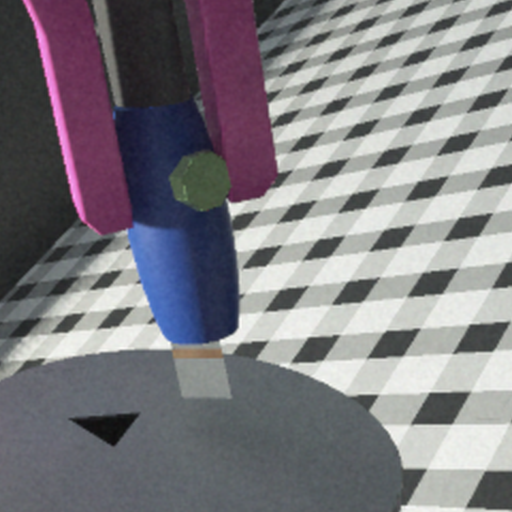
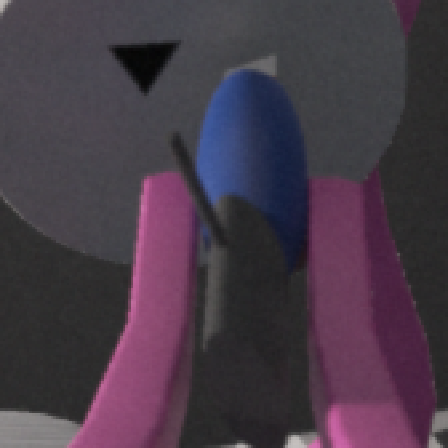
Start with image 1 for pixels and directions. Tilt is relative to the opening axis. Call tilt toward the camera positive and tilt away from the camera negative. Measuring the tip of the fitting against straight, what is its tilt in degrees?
+6°
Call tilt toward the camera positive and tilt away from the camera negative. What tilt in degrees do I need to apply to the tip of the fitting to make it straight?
-6°
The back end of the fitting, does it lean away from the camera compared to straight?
Yes
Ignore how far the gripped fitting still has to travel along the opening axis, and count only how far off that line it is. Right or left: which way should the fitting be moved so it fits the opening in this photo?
left
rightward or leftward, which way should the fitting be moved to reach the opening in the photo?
leftward
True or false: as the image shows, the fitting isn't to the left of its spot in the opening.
True
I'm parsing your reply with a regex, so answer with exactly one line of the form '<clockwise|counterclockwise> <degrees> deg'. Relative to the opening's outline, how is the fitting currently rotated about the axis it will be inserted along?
counterclockwise 22 deg
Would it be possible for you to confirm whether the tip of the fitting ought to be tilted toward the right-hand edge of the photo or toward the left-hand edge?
It ought to be tilted toward the left-hand edge.
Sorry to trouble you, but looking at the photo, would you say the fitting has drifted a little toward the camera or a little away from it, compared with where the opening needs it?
away
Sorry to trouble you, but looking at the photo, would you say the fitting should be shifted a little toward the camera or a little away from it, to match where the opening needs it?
toward
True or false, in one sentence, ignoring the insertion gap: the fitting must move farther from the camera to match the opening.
False, it must not move farther from the camera.
